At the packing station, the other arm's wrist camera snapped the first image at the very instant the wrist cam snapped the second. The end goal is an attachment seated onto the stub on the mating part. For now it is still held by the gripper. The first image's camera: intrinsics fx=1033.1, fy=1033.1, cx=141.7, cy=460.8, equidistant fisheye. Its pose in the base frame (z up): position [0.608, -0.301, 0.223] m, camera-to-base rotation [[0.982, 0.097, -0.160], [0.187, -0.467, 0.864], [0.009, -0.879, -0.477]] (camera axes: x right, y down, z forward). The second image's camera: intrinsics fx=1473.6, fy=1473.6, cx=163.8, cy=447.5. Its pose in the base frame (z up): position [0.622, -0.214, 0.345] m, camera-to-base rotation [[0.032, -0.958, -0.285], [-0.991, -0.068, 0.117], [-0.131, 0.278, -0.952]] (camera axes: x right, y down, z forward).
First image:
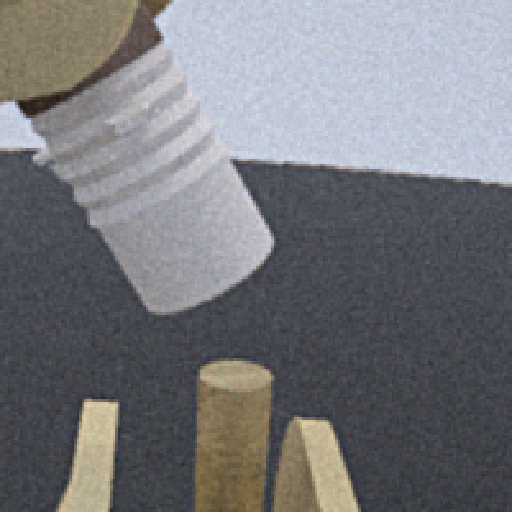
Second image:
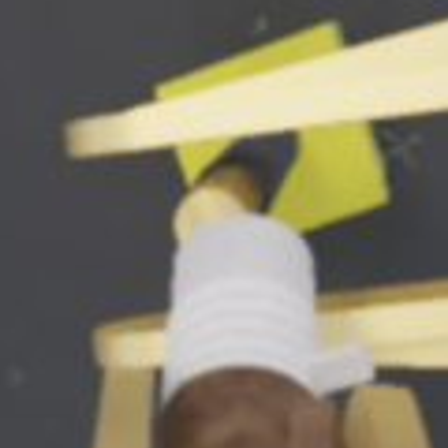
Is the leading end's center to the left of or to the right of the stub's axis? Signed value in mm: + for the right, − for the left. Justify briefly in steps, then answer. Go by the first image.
Leading end at (210, 274), stub at (235, 375)
Gap along the axis ≈ 12.9 mm
Pushed straight on, it lands at (206, 391)
Its miss has a component of 28.4 px to the left
Scale that way ≈ 9.33 px/mm
Offset = 28.4 / 9.33 = 3.0 mm
So: -3.0
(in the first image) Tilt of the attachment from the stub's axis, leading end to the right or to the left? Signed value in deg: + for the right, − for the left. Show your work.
Leading end at (210, 274)
20 mm back along its center line: (109, 102)
If it were straight, that would be at (217, 76)
The difference has a component of 106.8 px to the left
At about 10.57 px/mm, that's 106.8 / 10.57 = 10.1 mm
Its back end leans asin(10.1 / 20) = 30° that way, so its leading end points to the right
So: 30
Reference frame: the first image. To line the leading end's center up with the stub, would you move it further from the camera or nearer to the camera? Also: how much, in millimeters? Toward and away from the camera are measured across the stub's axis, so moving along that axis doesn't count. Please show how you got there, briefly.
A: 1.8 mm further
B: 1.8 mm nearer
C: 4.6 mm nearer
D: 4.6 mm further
Leading end at (210, 274), stub at (235, 375)
Gap along the axis ≈ 12.9 mm
Pushed straight on, it lands at (206, 391)
Its miss has a component of 17.4 px nearer to the camera
Scale that way ≈ 3.8 px/mm
Offset = 17.4 / 3.8 = 4.6 mm
So: D
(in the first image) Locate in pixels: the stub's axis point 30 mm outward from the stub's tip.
(247, 100)
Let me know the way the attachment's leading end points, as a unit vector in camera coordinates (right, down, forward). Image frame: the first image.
[0.50, 0.77, 0.41]
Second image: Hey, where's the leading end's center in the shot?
(243, 268)
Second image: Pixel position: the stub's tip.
(211, 225)
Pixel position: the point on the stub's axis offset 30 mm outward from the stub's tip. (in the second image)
(178, 267)
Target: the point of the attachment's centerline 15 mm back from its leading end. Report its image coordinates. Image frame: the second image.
(242, 365)
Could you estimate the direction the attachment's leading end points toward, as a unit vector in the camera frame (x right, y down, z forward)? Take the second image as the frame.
[0.04, -0.72, 0.69]
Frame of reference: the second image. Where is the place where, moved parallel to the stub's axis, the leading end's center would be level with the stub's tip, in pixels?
(252, 249)
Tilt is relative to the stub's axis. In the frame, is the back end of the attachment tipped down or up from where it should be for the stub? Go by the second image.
down
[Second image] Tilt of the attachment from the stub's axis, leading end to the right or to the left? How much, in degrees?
4° left
